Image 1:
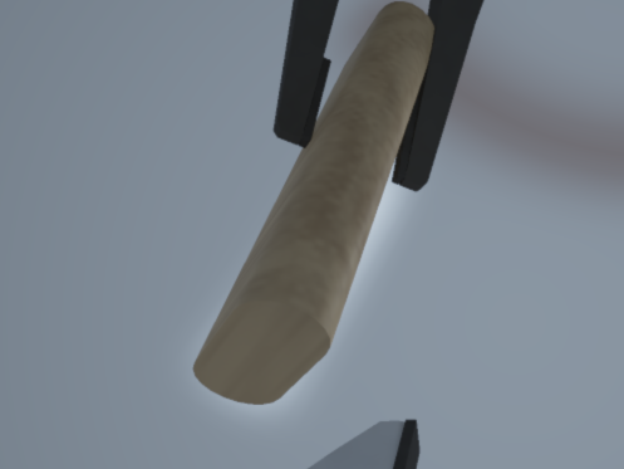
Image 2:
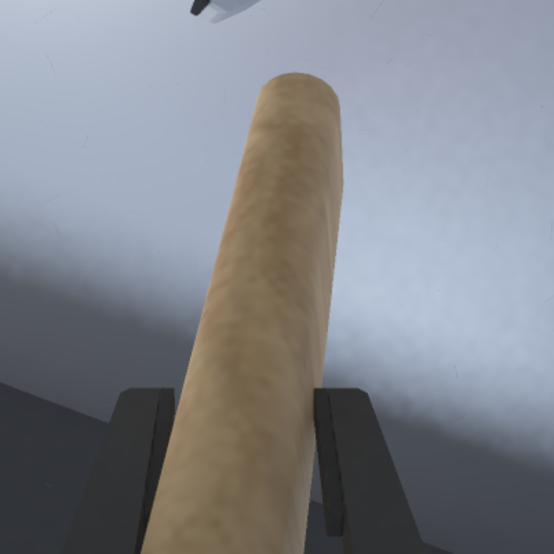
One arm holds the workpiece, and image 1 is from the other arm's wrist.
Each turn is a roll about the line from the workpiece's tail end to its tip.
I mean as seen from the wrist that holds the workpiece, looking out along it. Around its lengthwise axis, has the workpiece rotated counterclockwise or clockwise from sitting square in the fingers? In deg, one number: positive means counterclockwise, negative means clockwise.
+7
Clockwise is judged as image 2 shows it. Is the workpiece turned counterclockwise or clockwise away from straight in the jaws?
counterclockwise
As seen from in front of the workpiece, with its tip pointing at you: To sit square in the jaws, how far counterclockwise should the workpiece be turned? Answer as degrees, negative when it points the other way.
+7
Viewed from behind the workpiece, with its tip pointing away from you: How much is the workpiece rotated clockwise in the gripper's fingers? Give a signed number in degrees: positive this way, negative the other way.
-7
